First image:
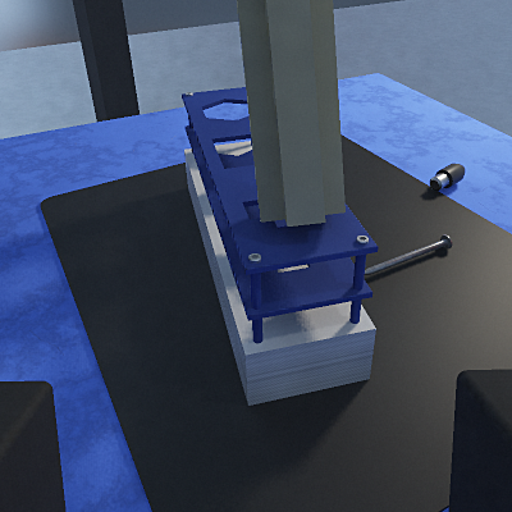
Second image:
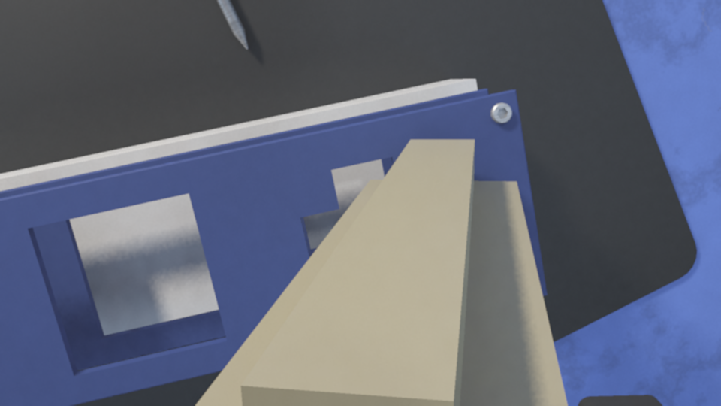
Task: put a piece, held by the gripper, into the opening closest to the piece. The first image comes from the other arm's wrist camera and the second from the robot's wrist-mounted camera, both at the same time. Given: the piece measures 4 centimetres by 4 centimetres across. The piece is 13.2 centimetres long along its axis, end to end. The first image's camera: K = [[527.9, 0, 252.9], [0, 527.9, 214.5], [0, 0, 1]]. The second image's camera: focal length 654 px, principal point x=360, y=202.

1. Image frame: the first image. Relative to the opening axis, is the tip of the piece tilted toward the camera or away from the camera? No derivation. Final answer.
toward

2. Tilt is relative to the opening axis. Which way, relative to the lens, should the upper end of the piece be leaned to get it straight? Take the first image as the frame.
Toward the lens

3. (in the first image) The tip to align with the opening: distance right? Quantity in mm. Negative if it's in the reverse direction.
-8.7

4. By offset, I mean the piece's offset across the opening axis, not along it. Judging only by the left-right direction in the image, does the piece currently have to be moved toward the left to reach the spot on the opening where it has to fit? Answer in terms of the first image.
Yes

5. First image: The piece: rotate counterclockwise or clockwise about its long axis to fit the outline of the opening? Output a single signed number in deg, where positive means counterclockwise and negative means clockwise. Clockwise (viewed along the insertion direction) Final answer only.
+10

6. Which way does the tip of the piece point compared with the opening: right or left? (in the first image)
Right

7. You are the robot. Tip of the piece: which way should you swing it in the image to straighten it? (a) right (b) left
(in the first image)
b

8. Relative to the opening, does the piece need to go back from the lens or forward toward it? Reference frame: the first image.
Back from the lens, 17.0 mm.

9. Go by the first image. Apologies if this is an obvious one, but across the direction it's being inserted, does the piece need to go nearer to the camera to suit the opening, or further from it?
further

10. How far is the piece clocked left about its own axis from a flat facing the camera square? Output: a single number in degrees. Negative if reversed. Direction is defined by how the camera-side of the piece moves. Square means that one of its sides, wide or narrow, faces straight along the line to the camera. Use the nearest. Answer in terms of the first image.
-6

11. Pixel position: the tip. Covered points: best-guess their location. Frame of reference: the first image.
x=301, y=212

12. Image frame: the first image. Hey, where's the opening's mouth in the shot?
x=283, y=204

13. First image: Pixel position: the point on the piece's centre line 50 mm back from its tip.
x=292, y=108

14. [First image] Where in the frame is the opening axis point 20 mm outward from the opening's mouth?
x=283, y=170

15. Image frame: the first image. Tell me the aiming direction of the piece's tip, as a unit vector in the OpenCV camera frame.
[0.11, 0.95, 0.28]

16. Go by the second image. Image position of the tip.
x=442, y=210

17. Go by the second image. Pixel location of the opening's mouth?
x=375, y=231

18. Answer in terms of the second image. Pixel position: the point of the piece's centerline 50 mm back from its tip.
x=427, y=273

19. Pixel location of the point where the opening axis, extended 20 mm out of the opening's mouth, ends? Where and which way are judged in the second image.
x=385, y=249

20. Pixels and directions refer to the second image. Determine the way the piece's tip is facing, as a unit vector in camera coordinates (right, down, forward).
[0.18, -0.25, 0.95]

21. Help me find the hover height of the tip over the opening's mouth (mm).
6.2 mm

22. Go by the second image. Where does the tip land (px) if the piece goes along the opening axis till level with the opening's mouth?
x=437, y=206

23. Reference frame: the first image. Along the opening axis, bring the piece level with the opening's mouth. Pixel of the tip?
x=300, y=223

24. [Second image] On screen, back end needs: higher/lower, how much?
Higher, 4°

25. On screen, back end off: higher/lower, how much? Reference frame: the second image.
Lower, 4°
